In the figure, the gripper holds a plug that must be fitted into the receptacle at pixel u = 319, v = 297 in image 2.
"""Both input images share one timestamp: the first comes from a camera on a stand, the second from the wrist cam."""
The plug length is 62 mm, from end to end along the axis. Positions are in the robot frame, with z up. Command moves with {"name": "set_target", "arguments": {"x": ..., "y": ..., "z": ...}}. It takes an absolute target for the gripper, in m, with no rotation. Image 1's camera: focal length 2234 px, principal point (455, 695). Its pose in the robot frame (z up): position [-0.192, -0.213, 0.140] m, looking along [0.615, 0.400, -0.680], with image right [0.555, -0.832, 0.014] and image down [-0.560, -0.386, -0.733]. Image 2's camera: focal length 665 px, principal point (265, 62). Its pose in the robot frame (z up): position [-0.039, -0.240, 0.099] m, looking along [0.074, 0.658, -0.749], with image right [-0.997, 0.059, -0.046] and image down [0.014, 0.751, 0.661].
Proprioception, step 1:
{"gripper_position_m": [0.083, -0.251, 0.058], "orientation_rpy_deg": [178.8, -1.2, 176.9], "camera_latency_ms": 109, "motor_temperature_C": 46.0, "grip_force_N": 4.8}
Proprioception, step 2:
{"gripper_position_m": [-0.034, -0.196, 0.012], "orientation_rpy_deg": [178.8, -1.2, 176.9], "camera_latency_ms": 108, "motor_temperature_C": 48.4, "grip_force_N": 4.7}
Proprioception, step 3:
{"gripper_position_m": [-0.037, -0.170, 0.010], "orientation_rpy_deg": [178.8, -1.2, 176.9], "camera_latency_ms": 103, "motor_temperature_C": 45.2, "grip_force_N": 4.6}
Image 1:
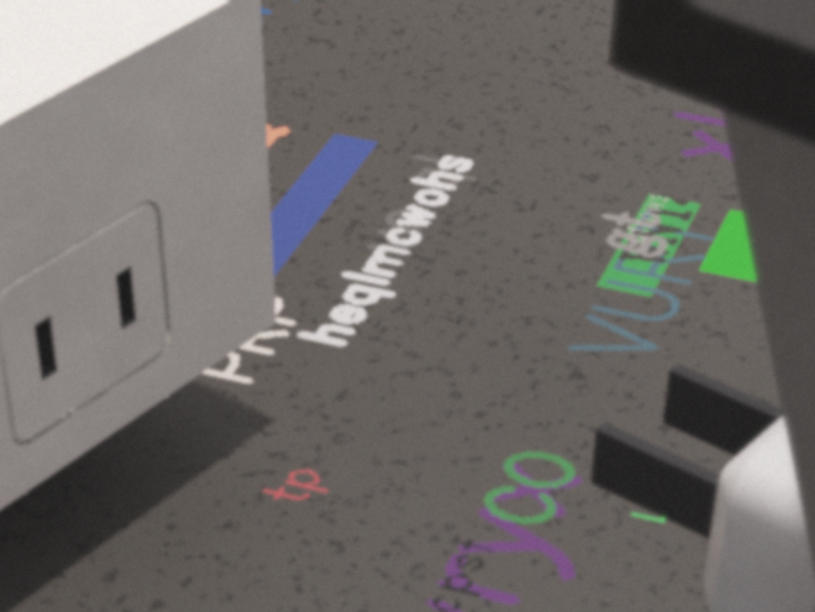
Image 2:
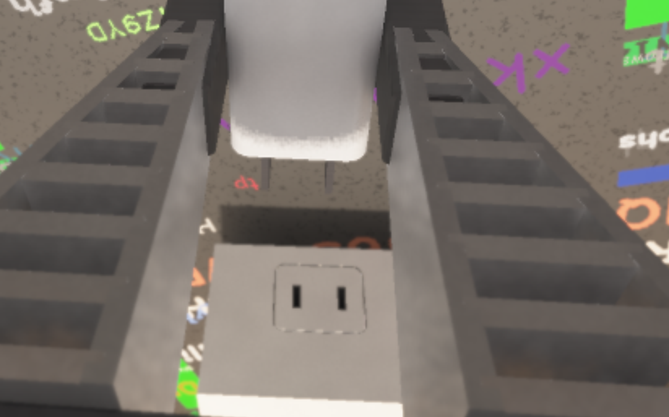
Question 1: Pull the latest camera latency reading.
103 ms
